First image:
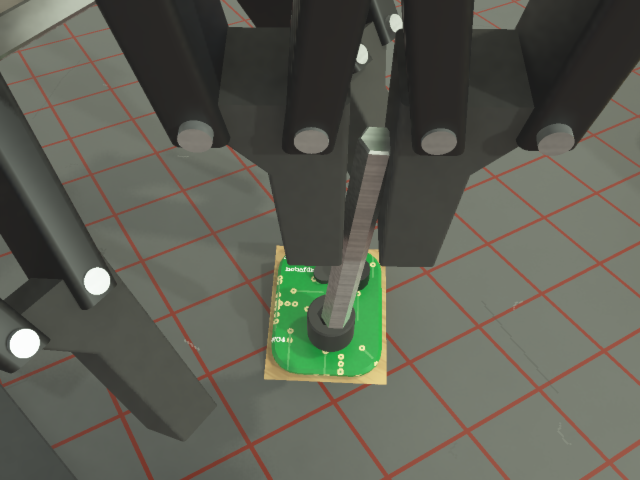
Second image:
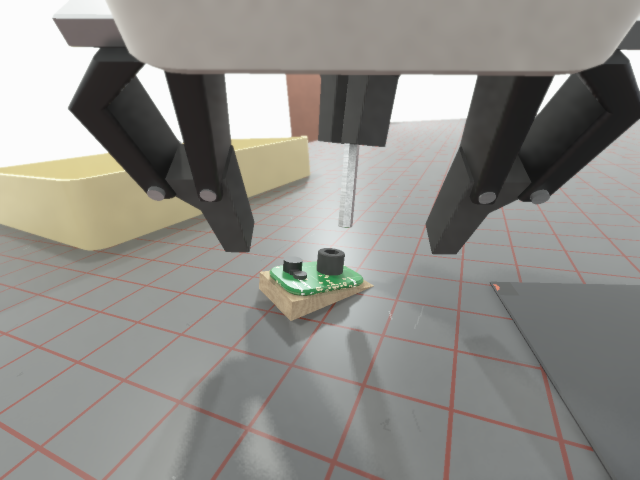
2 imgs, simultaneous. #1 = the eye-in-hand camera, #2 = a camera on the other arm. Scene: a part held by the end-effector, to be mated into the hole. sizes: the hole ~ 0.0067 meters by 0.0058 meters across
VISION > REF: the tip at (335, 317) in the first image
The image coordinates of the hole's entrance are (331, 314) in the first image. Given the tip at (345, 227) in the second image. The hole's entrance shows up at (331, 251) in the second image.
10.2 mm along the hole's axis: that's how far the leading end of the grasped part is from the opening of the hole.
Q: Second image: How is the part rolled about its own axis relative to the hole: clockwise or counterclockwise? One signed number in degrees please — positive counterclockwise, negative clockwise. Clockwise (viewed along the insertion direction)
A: 2

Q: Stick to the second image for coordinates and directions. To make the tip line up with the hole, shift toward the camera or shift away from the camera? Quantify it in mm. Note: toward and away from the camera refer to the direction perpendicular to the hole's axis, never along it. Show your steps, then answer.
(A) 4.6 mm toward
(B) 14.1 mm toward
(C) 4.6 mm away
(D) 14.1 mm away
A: The second image: tip at (345, 227), hole at (331, 251)
The first image: tip at (335, 317), hole at (331, 314)
Let g be the gap along the axis, d the offset away from the second image's camera, and s the offset to the right in the second image
s ≈ 4.5 mm
In the second image it looks 11.1 mm out along the axis: 0.95 g + 0.3 d - 0.01 s = 11.1
In the first image it looks 0.9 mm across the axis (right is positive): 0.79 d - 0.61 s = 0.9
Solving: g = 10.3 mm, d = 4.6 mm
Answer: A

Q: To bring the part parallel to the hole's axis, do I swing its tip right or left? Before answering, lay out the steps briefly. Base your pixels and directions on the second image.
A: Tip at (345, 227)
30 mm back along its center line: (351, 154)
If it were straight, that would be at (354, 154)
The difference has a component of 2.6 px left
At about 2.48 px/mm, that's 2.6 / 2.48 = 1.0 mm
Its tail end leans asin(1.0 / 30) = 2° that way, so its tip points right
Answer: left

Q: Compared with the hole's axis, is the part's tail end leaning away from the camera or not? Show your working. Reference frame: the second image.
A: If it were straight, the part would be seen about 77° from end-on
It's seen about 82° from end-on
Its tail end leans 82 - 77 = 5° away from the camera, so its tip points toward the camera
Answer: yes

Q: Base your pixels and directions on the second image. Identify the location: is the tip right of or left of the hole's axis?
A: right

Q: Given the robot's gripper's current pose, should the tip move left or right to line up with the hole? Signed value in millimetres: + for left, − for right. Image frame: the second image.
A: 4.5
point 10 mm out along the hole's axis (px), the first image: (331, 292)
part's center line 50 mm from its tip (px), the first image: (369, 177)
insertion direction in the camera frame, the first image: [0.00, 0.57, 0.82]
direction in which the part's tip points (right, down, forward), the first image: [-0.09, 0.54, 0.84]
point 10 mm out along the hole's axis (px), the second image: (334, 228)
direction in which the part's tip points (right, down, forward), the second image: [-0.07, 0.98, 0.19]
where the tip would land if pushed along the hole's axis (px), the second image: (342, 249)
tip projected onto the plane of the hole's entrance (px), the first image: (334, 339)
